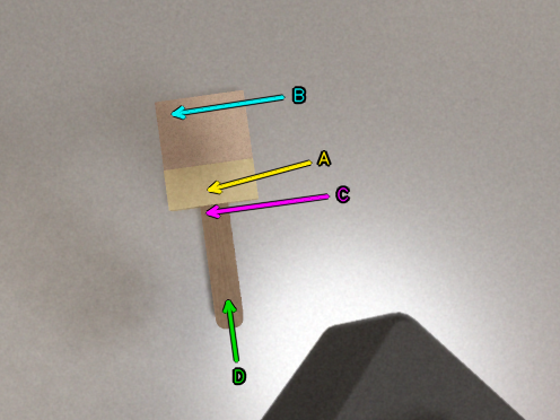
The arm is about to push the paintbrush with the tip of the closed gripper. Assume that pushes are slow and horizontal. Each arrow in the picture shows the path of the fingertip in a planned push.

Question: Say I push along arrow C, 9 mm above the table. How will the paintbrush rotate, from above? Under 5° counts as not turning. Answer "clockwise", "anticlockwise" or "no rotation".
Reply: clockwise
